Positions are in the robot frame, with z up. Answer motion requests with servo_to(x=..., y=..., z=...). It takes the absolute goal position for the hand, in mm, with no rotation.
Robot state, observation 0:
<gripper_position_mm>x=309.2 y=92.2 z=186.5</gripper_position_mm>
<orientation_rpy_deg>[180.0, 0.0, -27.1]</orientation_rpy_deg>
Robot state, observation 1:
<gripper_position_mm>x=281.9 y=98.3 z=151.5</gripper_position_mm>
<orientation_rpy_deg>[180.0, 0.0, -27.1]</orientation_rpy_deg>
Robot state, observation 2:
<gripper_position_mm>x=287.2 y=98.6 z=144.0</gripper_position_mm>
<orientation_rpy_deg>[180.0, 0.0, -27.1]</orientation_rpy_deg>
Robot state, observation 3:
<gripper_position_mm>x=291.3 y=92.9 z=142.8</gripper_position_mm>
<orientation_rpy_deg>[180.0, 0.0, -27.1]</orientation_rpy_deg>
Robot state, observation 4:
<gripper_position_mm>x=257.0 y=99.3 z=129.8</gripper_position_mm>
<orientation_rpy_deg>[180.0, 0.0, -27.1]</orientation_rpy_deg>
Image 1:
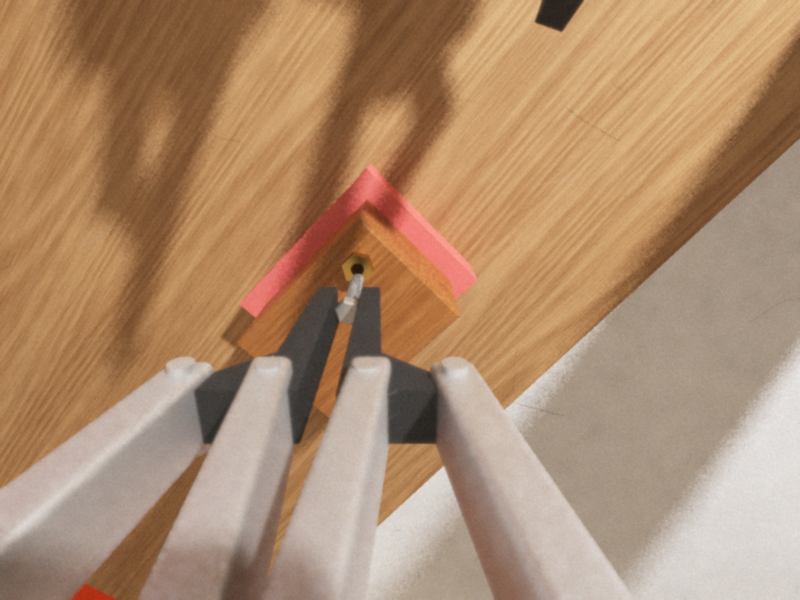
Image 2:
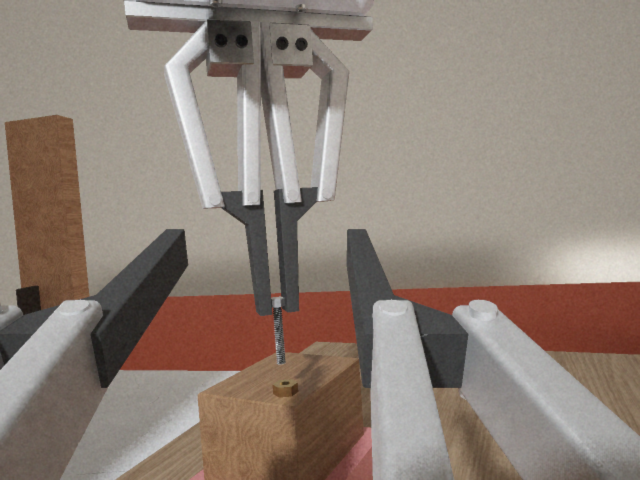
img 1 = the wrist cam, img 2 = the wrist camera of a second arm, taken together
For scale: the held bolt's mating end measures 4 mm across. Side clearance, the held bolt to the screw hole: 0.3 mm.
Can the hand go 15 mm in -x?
servo_to(x=242.0, y=99.3, z=129.8)
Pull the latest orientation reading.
[180.0, 0.0, -27.1]
